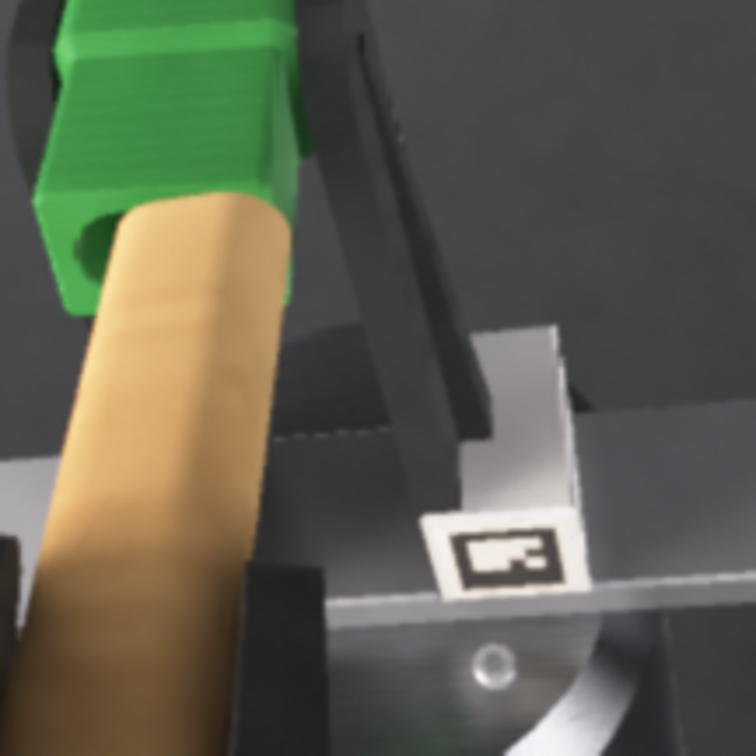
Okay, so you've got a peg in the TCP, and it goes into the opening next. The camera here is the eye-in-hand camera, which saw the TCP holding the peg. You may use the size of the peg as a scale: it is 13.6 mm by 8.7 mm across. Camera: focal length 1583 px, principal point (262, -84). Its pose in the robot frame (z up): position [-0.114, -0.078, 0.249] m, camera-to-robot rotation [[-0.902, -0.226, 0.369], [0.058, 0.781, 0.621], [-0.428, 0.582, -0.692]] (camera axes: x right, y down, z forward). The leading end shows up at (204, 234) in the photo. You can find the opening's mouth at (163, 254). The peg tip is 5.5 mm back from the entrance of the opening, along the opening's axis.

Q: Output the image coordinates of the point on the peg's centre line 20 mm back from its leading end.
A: (163, 455)
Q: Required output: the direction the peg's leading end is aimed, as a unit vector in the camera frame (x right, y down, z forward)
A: [0.11, -0.57, 0.81]
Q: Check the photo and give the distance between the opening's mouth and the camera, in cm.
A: 13.4 cm
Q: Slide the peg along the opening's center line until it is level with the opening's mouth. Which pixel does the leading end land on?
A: (211, 184)
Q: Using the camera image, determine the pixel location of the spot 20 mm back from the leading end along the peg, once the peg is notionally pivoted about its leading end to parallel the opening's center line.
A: (176, 454)
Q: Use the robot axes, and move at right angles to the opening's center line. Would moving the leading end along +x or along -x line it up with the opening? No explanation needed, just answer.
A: +x
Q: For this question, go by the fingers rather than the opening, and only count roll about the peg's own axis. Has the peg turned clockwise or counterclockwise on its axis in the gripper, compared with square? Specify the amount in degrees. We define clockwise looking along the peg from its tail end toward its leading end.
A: 22.2° counterclockwise
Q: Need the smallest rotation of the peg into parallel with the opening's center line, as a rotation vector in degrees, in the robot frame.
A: [1, -3, 0]
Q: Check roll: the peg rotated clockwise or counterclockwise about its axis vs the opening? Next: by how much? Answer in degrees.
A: 9.8° counterclockwise
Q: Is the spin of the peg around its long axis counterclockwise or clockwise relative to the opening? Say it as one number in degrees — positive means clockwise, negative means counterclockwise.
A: -9.8
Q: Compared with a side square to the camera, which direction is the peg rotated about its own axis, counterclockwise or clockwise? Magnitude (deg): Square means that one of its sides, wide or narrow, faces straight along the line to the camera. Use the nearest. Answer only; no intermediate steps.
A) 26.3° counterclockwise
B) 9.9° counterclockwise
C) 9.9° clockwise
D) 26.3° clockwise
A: A
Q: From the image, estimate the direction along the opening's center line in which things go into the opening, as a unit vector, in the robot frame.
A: [0.37, 0.07, -0.92]
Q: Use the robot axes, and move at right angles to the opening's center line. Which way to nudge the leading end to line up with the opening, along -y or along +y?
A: +y
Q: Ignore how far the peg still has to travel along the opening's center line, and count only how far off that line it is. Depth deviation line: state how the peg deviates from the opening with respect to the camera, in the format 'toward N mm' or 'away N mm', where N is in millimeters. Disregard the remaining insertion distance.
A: toward 8.7 mm
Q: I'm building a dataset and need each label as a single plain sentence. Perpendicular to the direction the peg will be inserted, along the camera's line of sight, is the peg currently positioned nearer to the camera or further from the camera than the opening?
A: It is positioned nearer to the camera.
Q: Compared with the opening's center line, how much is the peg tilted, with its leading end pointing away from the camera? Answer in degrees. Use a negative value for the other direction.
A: -1.0
